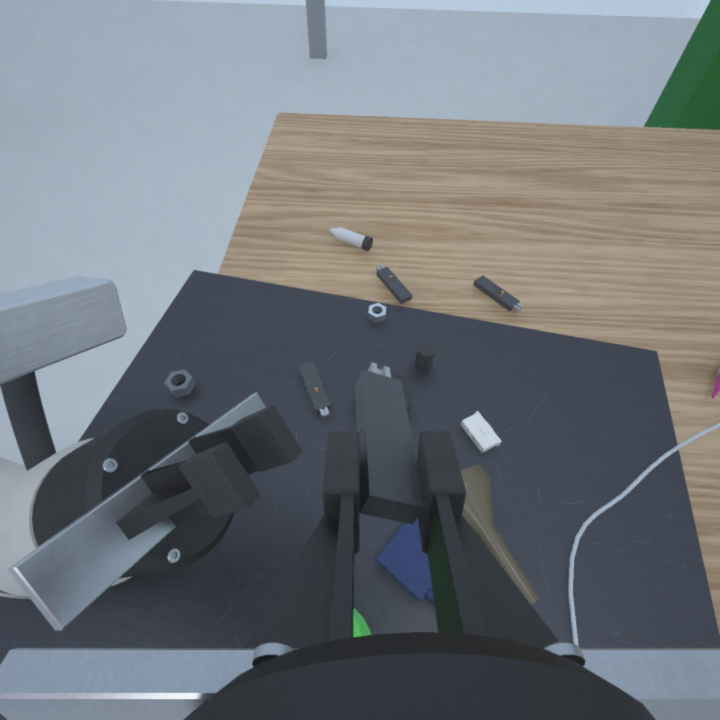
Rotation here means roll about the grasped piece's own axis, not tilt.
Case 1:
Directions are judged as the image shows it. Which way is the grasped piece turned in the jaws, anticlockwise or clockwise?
clockwise
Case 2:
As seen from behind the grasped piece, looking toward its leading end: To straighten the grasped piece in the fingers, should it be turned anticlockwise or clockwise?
anticlockwise
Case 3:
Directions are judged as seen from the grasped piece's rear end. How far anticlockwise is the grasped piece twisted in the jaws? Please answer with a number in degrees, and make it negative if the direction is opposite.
-20
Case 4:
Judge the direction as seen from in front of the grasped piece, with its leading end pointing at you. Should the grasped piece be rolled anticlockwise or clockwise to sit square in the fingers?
clockwise
